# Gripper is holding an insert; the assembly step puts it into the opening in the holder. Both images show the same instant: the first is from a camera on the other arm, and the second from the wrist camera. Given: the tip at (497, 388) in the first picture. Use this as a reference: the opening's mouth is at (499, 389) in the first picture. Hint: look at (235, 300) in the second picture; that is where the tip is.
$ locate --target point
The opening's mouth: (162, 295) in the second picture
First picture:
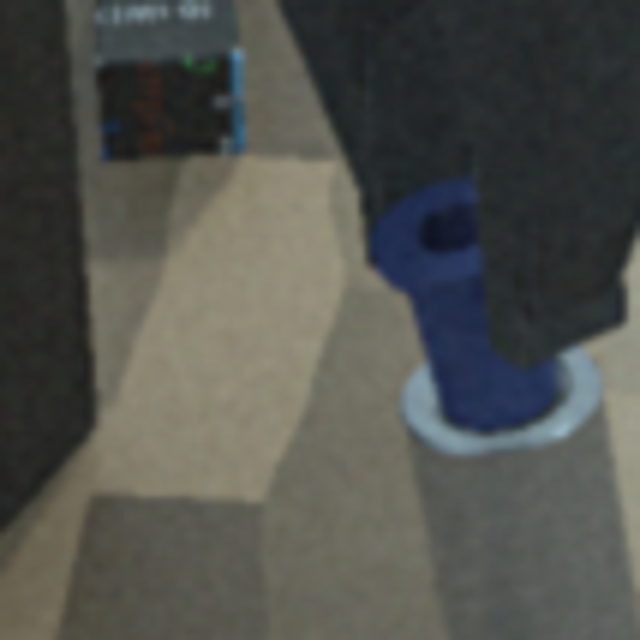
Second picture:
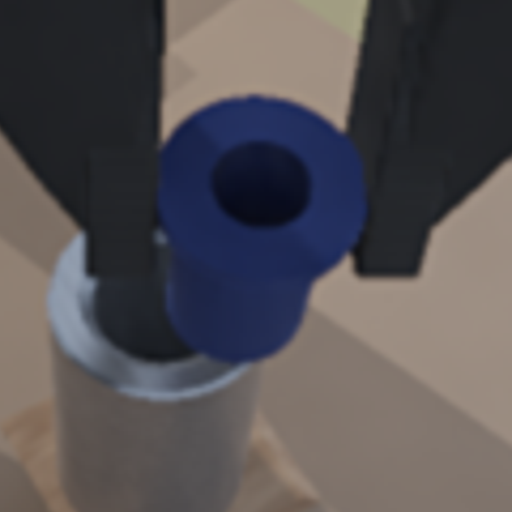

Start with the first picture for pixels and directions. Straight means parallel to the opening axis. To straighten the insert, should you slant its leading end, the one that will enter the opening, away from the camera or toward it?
toward
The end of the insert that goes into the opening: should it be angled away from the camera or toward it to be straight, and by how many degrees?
Toward the camera, 3.5°
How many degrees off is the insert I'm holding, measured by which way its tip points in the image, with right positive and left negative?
3.9°
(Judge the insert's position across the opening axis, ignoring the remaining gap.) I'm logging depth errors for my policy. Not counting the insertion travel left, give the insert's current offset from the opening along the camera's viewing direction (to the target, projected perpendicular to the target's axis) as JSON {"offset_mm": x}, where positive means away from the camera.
{"offset_mm": -7}
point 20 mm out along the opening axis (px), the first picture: (469, 223)
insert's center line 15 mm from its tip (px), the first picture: (465, 268)
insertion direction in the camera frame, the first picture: [0.18, 0.91, 0.38]
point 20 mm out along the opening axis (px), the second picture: (171, 164)
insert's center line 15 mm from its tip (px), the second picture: (255, 215)
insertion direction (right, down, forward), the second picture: [0.00, 0.57, 0.82]
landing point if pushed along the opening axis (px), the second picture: (231, 330)
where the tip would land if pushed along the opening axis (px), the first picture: (505, 430)
